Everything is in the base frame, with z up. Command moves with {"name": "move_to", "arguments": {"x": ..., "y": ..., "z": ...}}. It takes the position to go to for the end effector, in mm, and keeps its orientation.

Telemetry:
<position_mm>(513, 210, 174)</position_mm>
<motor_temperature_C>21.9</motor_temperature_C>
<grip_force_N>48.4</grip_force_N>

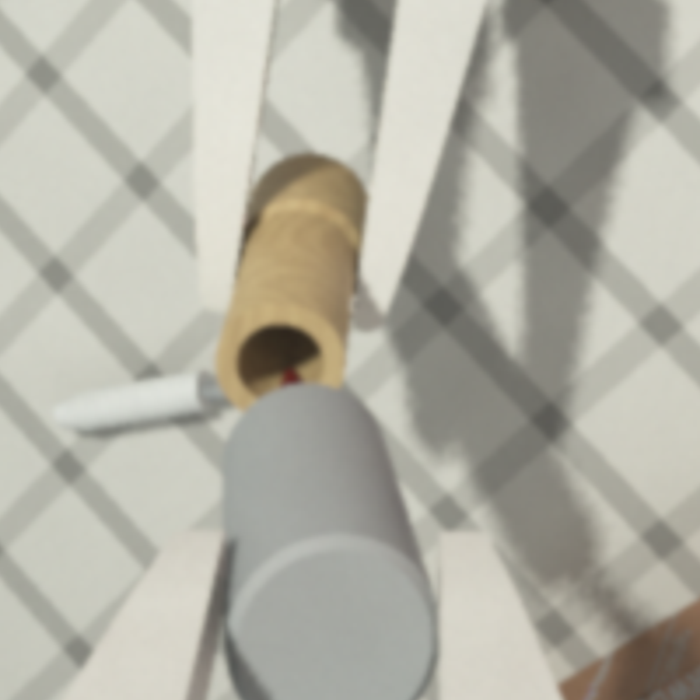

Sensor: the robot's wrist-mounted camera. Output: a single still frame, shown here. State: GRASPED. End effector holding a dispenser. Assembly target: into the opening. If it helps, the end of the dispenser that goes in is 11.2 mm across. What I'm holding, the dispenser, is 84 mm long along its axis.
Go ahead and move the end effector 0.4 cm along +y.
{"name": "move_to", "arguments": {"x": 513, "y": 214, "z": 174}}

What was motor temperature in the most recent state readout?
21.9 C
